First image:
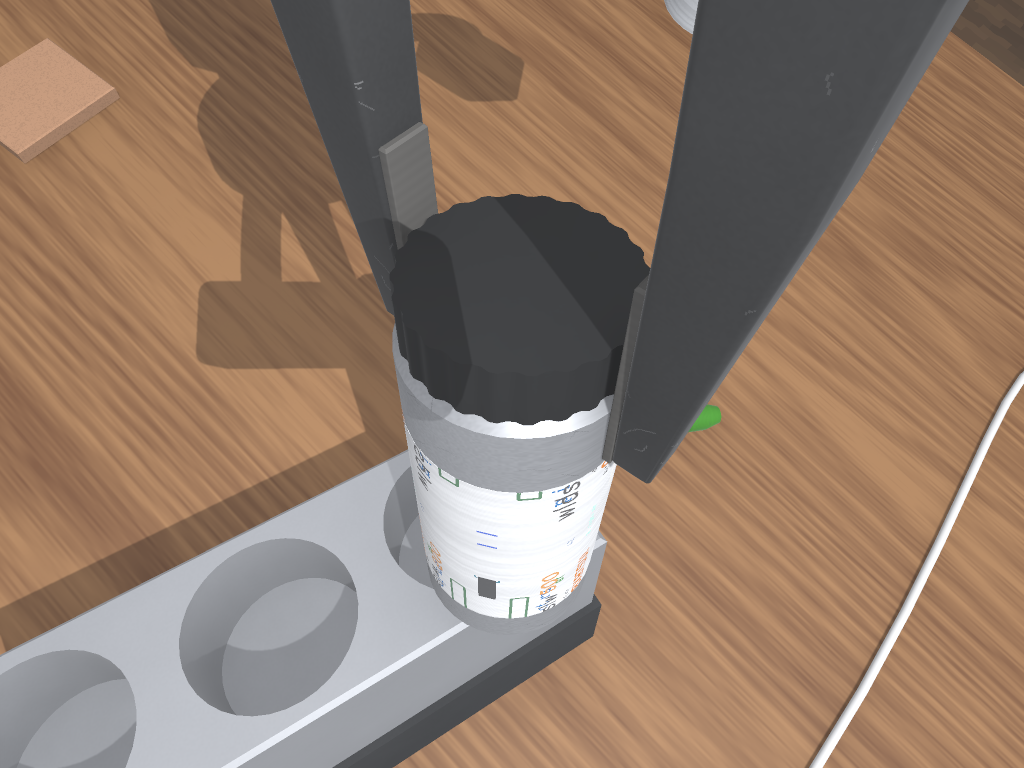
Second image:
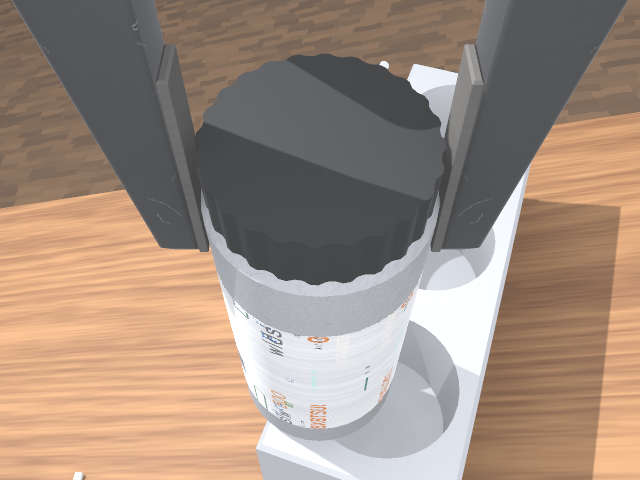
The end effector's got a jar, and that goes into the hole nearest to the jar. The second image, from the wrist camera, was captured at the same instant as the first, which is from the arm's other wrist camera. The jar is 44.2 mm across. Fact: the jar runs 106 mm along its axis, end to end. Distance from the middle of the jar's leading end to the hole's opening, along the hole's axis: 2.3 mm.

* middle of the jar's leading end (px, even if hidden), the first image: (507, 557)
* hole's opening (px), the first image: (463, 514)
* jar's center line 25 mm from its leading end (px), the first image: (509, 515)
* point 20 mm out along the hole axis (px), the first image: (458, 482)
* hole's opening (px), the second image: (382, 381)
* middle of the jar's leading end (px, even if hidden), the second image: (319, 369)
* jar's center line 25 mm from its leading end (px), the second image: (319, 336)
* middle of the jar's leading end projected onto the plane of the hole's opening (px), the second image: (319, 372)
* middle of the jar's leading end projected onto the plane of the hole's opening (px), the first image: (507, 560)
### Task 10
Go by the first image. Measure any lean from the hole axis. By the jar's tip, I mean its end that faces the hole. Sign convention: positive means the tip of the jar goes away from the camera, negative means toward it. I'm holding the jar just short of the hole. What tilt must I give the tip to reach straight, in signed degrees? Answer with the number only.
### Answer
3
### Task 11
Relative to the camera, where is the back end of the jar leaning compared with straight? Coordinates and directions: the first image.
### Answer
Away from the camera
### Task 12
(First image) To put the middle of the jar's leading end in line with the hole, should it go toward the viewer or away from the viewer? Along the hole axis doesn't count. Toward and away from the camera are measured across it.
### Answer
away
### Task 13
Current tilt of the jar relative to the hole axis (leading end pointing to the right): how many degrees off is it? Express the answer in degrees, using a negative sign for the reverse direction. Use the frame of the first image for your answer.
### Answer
-2
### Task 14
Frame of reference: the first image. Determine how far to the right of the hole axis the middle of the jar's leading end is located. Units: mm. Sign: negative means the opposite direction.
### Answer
11.3
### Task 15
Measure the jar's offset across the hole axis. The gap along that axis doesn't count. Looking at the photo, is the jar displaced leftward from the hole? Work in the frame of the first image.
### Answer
No
